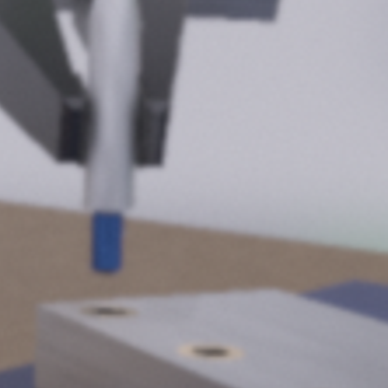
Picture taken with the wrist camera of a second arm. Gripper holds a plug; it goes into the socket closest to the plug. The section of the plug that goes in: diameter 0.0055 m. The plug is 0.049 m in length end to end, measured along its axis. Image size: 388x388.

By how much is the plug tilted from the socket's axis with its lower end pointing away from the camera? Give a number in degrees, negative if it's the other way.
-1

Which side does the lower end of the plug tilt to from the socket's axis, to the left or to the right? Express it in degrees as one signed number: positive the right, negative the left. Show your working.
Lower end at x=105, y=272
30 mm back along its center line: x=112, y=95
If it were straight, that would be at x=113, y=96
The difference has a component of 1.3 px to the left
At about 5.96 px/mm, that's 1.3 / 5.96 = 0.2 mm
Its top leans asin(0.2 / 30) = 0° that way
Final answer: 0

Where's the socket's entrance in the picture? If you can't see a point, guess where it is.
x=108, y=311

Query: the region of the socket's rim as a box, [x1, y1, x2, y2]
[90, 308, 126, 315]

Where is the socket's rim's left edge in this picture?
x=90, y=310

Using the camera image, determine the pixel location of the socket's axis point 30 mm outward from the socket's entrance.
x=116, y=135

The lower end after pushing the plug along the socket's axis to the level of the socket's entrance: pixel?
x=104, y=309
